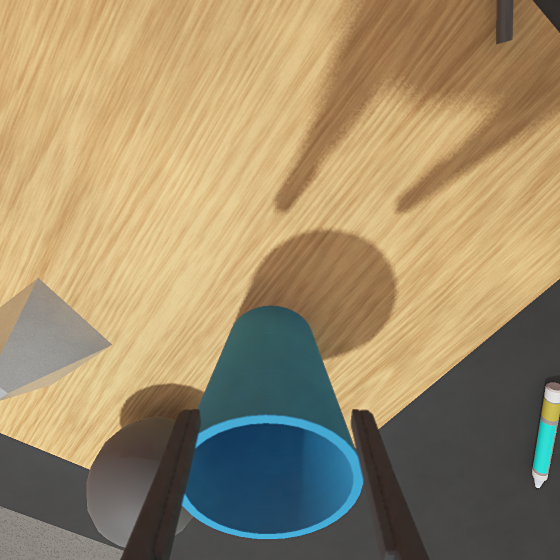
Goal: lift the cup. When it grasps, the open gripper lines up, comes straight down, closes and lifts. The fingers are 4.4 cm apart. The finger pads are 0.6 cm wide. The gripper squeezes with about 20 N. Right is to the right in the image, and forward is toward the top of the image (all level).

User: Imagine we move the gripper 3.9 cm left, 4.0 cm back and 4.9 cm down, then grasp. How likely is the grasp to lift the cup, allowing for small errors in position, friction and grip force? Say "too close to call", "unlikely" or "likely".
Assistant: likely
